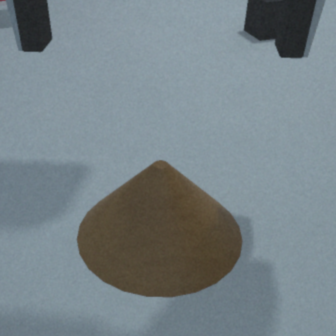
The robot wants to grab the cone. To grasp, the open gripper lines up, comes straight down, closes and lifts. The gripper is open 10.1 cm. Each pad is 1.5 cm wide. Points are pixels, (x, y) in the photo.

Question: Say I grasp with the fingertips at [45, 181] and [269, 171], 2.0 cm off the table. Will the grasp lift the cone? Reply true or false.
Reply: false
